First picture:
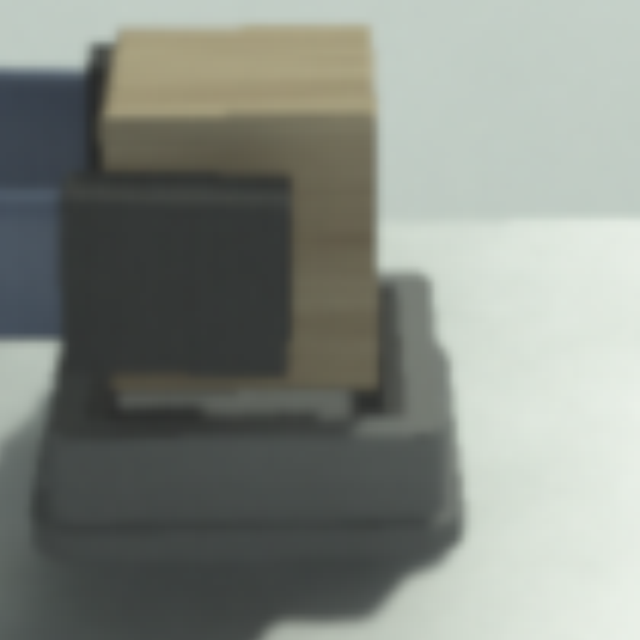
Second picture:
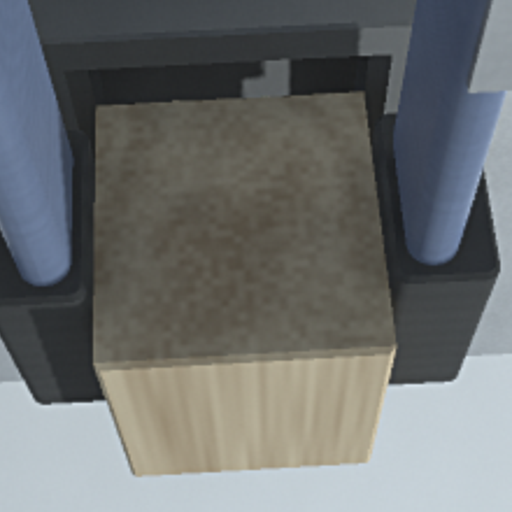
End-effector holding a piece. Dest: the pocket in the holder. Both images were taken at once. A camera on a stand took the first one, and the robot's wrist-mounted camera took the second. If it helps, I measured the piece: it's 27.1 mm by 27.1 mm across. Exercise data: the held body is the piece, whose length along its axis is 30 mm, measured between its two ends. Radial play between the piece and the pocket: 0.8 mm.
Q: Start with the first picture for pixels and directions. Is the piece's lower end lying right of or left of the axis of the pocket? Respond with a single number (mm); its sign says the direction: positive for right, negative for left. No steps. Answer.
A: +0.1
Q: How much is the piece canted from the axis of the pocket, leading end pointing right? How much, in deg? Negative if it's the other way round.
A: 0
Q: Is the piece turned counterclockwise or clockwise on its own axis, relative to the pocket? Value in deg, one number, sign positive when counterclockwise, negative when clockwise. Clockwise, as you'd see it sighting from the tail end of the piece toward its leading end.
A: 0
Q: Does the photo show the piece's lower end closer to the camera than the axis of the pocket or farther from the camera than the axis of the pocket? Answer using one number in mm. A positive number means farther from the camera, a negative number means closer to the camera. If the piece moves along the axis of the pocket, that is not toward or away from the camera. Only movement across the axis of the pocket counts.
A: -0.1
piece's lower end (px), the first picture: [248, 336]
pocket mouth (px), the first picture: [248, 349]
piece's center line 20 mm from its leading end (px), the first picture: [244, 162]
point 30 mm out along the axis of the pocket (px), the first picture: [242, 85]
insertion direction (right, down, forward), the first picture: [0.00, 0.92, 0.40]
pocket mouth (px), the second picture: [234, 168]
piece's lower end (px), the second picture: [234, 179]
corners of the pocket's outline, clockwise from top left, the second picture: [87, 84], [370, 69], [351, 234], [125, 246]
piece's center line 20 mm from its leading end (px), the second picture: [243, 333]
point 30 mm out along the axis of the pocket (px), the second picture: [248, 405]
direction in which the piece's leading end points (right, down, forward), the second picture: [-0.06, -0.91, 0.41]
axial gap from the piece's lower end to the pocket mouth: 1.5 mm
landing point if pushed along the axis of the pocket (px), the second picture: [234, 168]
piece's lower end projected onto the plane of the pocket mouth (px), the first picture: [248, 349]
